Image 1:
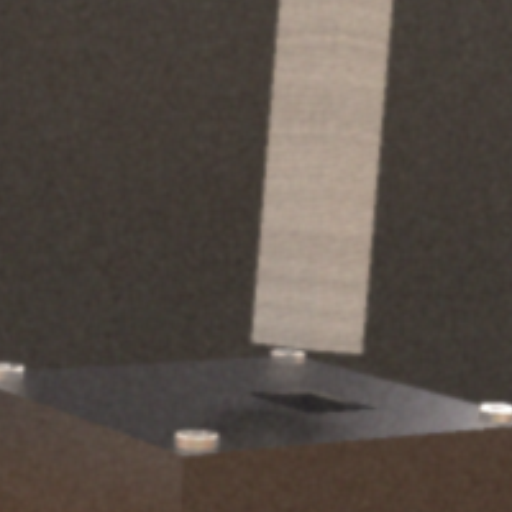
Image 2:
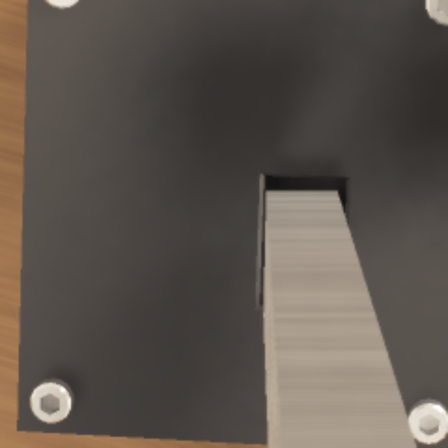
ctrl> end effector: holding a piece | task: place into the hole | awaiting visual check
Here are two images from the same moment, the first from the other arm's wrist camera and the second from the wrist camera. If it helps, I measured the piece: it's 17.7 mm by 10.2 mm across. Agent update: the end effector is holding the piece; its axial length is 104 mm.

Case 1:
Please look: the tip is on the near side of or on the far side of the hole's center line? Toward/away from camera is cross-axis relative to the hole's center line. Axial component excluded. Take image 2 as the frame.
Near side

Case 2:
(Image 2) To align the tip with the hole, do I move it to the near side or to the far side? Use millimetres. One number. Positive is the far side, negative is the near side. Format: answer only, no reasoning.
1.9

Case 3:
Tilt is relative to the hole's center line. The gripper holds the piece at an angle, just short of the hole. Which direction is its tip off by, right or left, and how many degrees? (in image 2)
Left, 5 degrees

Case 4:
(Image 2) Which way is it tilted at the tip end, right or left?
left

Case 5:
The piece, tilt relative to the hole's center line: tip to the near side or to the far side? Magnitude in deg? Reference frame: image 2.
5 deg to the far side

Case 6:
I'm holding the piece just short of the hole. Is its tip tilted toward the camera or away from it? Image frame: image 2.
Away from the camera.

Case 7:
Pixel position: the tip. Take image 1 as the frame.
(306, 347)

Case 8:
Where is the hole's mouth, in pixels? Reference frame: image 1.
(309, 400)

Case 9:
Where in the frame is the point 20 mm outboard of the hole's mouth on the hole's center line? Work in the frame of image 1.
(314, 284)

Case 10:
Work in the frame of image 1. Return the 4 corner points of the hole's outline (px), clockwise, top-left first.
(246, 393), (307, 389), (373, 408), (311, 413)

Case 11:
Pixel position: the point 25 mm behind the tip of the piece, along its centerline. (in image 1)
(318, 200)

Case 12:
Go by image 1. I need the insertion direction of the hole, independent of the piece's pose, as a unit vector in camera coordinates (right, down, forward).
[-0.07, 0.98, 0.20]

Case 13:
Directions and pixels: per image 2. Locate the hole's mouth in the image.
(302, 243)

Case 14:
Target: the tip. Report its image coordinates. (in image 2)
(300, 253)

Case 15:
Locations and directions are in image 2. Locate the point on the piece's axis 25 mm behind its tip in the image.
(309, 313)

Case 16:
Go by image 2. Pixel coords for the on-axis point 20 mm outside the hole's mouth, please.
(293, 297)

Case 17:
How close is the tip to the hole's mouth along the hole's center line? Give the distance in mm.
8.9 mm

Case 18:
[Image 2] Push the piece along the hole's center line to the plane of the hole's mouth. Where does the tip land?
(304, 231)

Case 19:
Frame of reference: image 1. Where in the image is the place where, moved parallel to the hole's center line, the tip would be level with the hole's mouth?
(304, 398)

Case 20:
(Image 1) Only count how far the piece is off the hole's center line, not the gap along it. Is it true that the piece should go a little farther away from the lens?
No
